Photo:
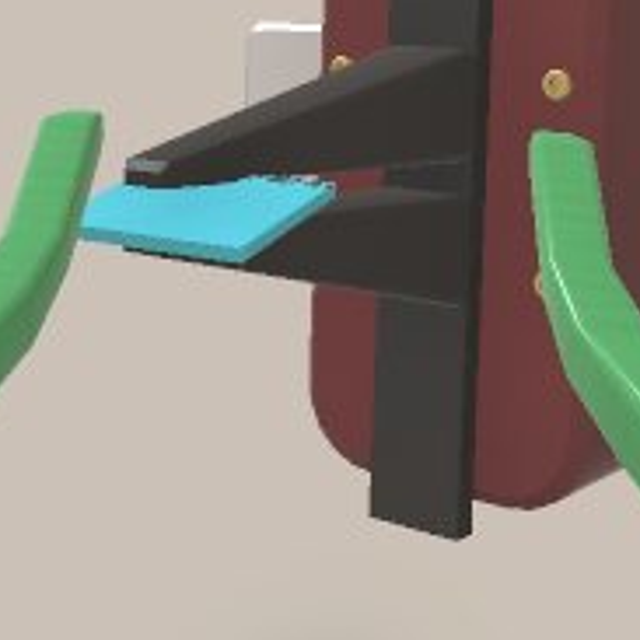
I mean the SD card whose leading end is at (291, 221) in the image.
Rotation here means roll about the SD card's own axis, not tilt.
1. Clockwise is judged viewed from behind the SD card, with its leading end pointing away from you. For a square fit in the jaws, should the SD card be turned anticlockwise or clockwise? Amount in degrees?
Anticlockwise, 16°

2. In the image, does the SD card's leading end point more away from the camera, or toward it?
Toward

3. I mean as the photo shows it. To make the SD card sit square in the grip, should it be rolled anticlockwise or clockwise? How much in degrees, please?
Clockwise, 16°
